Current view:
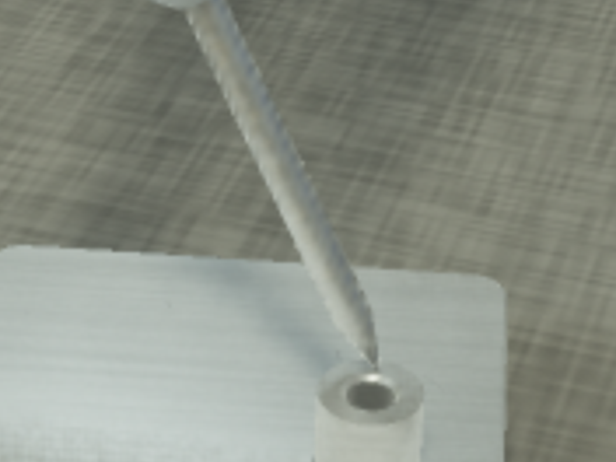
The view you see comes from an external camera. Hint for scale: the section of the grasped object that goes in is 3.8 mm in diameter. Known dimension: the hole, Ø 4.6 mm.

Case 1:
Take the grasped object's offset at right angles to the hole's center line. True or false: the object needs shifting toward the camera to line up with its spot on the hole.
True
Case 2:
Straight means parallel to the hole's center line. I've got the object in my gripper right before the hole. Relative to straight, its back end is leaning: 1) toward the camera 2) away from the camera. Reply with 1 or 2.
2
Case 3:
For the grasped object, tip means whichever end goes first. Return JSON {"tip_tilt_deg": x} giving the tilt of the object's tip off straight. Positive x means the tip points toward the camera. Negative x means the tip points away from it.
{"tip_tilt_deg": 12.6}
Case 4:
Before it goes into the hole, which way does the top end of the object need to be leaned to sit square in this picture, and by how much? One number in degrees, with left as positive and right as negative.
-26.6°
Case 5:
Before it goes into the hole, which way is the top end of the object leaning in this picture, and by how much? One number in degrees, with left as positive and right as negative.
26.6°
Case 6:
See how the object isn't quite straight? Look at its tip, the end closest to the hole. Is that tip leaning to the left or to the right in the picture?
Right
